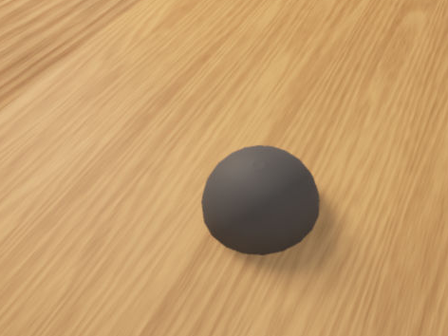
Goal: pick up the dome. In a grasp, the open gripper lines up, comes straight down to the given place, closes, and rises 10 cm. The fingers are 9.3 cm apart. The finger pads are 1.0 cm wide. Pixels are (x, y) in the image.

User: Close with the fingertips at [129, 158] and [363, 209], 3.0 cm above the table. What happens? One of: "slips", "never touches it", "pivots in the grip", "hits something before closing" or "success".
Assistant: never touches it
